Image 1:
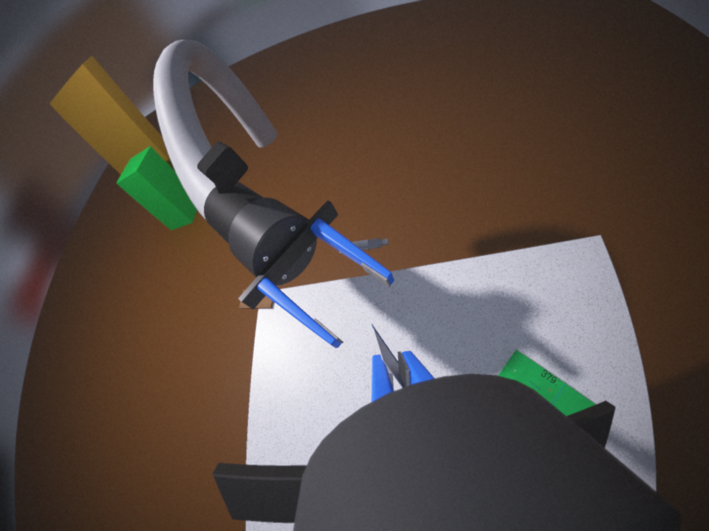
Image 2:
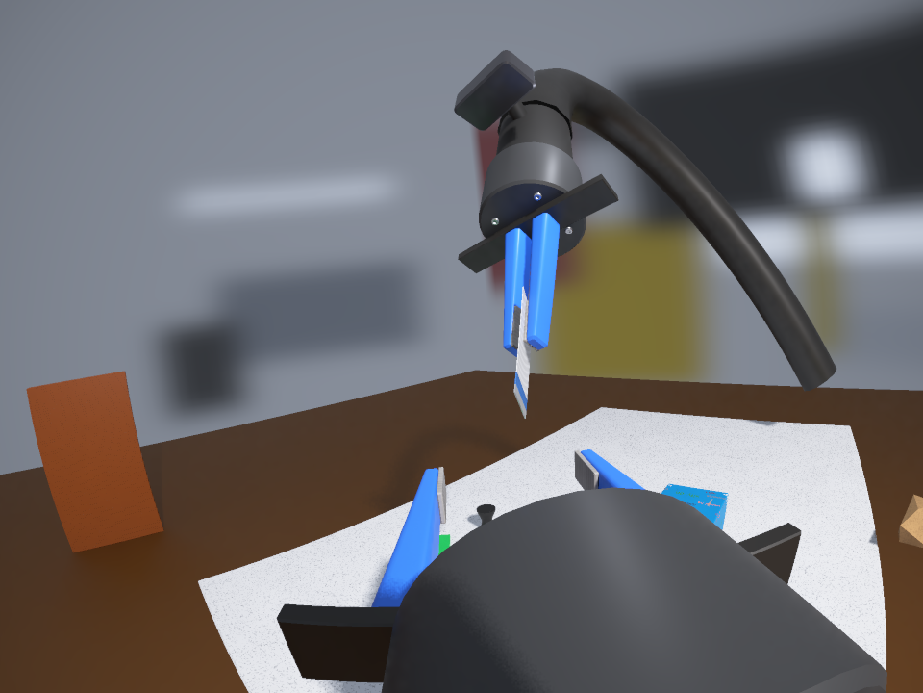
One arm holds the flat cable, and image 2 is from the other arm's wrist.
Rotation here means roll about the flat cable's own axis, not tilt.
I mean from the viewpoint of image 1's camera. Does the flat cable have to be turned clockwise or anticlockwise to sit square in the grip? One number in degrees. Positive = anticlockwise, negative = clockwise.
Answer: -28
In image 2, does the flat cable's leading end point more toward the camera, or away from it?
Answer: Toward
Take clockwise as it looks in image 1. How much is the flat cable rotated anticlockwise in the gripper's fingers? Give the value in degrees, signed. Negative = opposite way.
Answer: 28
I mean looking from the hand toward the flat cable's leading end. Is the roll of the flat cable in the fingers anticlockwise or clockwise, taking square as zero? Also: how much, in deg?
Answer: Anticlockwise, 28°
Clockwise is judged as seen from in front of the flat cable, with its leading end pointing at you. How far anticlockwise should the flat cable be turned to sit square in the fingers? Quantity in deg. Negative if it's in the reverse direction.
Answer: 28
